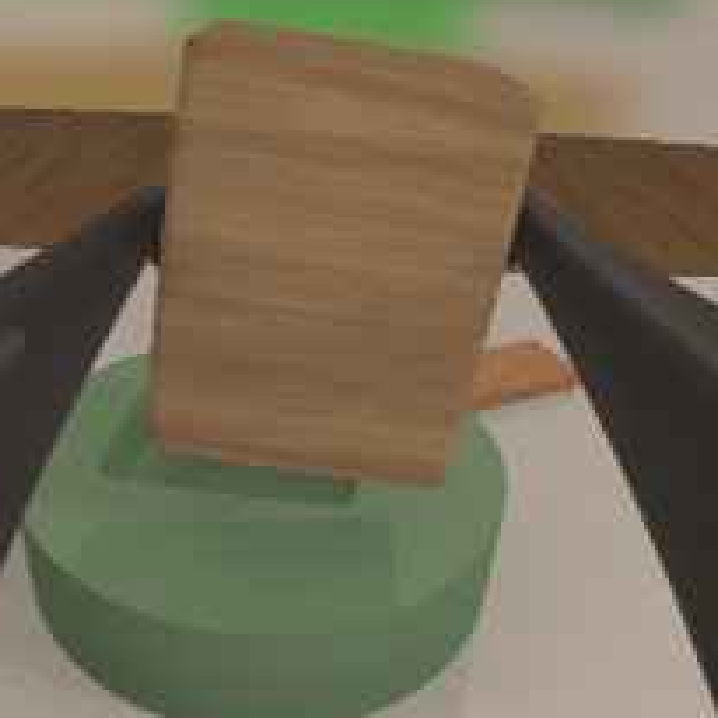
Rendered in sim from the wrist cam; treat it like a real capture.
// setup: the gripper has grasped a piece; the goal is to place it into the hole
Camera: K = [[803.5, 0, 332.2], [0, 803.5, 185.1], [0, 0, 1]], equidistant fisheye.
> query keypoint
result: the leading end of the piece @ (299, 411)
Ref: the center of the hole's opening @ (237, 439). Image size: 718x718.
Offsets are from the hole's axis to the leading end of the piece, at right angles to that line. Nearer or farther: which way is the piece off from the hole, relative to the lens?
Nearer
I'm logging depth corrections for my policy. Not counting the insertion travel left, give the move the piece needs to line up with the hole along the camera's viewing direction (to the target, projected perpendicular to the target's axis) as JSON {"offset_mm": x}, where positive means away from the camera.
{"offset_mm": 20.0}
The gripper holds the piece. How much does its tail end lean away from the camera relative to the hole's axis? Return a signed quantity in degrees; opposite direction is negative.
-1
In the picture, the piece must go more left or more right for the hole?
More left
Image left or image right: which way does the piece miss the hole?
Image right
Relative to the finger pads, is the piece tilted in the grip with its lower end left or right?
Left
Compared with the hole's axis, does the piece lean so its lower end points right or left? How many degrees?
Left, 6 degrees
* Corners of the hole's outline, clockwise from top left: (146, 381), (363, 404), (354, 507), (93, 474)
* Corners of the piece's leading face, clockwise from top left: (179, 341), (424, 379), (447, 490), (140, 446)
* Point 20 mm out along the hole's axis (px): (238, 357)
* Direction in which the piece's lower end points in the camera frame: [-0.17, 0.95, 0.28]
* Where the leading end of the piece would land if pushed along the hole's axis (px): (295, 499)
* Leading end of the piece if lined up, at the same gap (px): (238, 356)
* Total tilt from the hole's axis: 6 degrees
